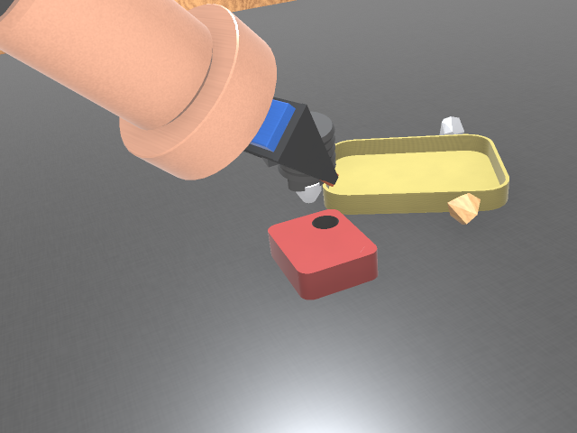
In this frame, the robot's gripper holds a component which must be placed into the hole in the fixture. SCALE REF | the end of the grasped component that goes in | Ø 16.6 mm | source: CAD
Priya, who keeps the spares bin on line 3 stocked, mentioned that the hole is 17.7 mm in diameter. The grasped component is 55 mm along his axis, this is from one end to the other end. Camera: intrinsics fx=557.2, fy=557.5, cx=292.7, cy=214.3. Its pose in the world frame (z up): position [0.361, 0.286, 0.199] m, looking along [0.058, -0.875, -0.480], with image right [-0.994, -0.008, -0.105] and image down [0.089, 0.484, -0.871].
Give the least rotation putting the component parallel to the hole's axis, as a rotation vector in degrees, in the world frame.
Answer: [12, 2, 0]

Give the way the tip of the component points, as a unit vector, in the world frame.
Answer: [0.03, -0.21, -0.98]

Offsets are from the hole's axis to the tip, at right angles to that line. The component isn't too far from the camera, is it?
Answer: Yes, it is.

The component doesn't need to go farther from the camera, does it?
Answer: No, it doesn't.

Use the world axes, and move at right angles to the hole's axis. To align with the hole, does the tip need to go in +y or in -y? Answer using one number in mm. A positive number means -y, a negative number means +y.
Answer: -3.1

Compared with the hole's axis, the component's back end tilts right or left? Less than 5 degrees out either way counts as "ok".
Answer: ok

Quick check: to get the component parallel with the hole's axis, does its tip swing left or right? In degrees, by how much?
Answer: right, 2 degrees

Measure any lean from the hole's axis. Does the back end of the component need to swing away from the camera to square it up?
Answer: Yes

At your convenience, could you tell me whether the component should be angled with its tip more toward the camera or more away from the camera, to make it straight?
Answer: Toward

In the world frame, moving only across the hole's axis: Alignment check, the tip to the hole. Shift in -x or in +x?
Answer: -x

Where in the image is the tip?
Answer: (309, 198)

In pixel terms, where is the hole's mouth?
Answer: (325, 222)

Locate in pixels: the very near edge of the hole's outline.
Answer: (326, 228)

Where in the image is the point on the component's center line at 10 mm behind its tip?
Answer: (308, 186)

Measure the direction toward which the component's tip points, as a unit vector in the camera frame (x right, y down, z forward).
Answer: [0.07, 0.75, 0.66]

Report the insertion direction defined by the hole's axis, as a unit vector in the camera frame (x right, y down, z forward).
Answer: [0.11, 0.87, 0.48]

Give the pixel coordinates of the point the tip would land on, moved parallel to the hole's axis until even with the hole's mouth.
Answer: (311, 221)

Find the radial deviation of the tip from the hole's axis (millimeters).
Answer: 9.5 mm
